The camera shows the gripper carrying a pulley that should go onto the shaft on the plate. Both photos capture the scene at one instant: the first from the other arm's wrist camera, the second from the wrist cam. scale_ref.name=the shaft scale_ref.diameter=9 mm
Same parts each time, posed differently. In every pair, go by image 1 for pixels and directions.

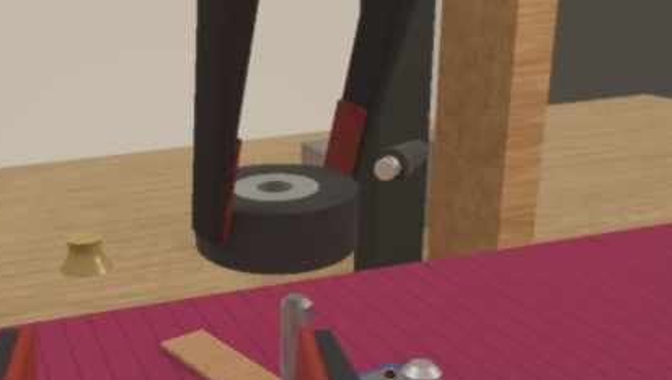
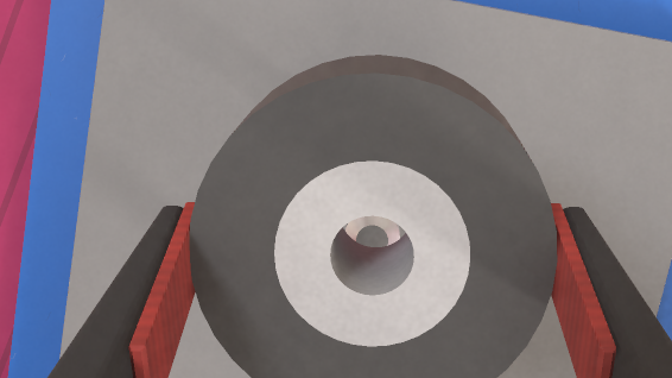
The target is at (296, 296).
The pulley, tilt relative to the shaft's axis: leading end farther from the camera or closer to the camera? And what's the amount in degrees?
2 degrees farther
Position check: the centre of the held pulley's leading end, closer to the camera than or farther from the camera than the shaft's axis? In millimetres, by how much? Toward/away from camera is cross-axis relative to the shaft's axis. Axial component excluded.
6 mm farther
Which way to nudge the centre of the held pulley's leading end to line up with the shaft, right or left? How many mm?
6 mm right
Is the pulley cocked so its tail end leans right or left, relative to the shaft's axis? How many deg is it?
0 degrees

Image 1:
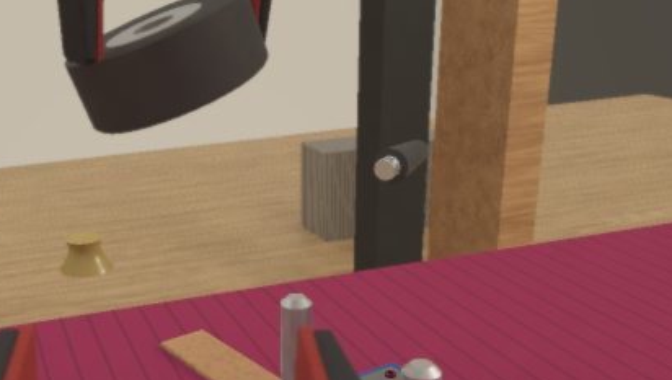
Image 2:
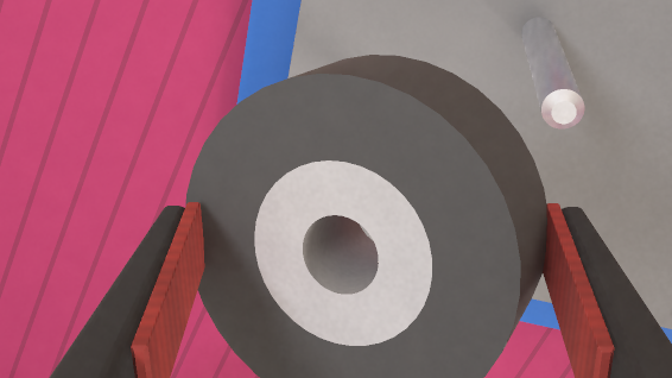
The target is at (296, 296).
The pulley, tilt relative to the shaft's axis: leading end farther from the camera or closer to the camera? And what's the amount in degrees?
6 degrees farther
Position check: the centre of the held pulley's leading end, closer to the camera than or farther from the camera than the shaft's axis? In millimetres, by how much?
17 mm closer
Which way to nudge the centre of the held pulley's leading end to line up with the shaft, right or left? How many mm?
29 mm right
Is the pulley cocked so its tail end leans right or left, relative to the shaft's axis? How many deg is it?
19 degrees left

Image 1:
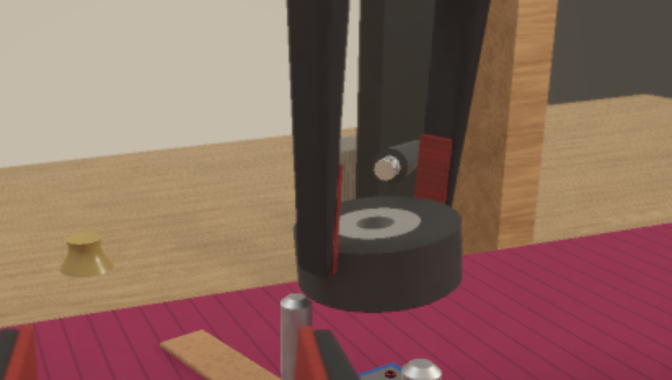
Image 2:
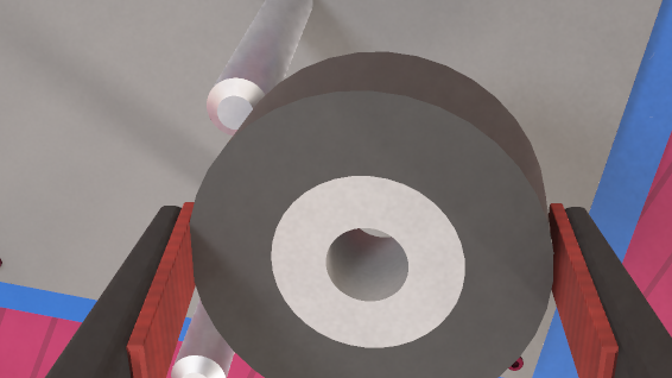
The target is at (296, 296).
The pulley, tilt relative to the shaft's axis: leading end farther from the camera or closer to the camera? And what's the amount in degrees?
2 degrees farther
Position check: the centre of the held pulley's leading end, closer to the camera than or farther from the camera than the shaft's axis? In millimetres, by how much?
8 mm farther
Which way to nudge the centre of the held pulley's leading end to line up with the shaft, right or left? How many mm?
23 mm left
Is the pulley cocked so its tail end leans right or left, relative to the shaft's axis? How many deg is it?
5 degrees left

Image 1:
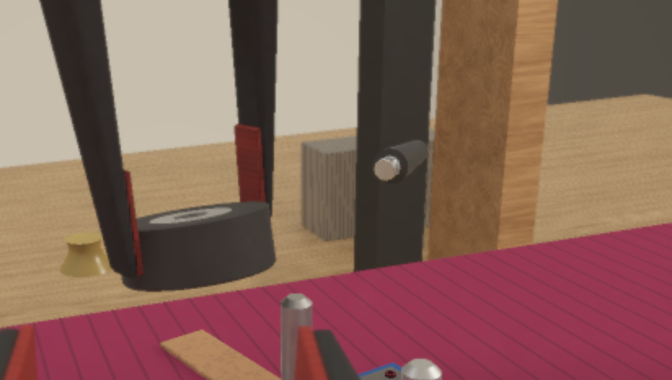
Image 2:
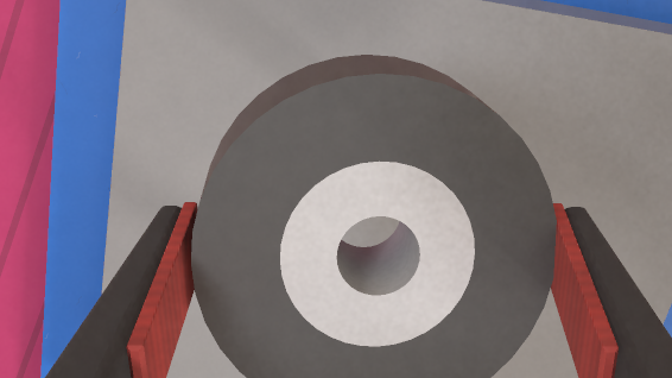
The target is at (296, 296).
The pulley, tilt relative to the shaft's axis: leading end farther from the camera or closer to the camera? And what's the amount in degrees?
10 degrees closer
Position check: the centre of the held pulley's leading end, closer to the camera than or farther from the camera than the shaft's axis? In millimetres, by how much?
8 mm farther
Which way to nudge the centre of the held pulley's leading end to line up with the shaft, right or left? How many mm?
28 mm right
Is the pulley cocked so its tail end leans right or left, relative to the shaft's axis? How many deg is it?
7 degrees left

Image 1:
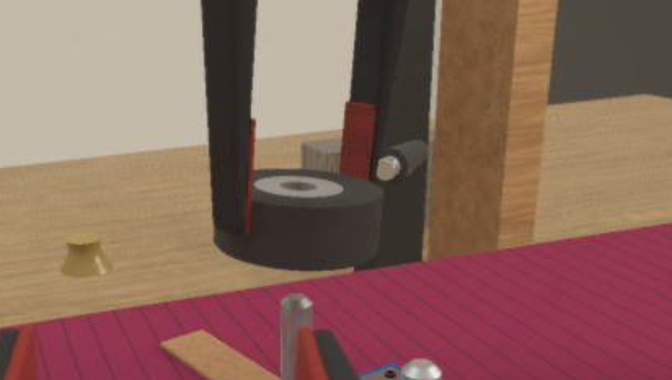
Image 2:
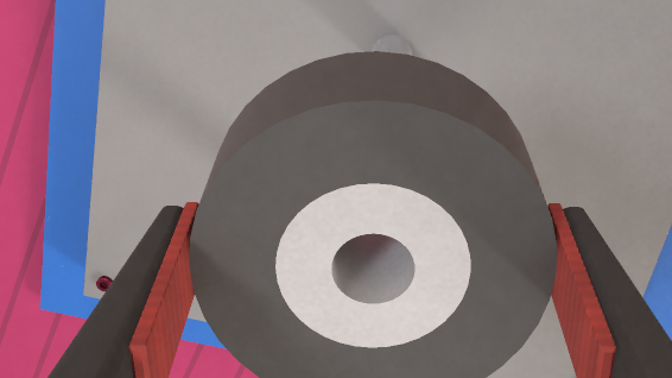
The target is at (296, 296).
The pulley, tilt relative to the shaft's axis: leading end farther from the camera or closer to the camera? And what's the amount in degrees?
2 degrees closer
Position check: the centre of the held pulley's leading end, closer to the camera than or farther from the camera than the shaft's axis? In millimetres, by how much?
3 mm farther
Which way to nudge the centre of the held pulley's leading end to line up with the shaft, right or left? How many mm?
1 mm right
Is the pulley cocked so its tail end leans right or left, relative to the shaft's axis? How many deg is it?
4 degrees right
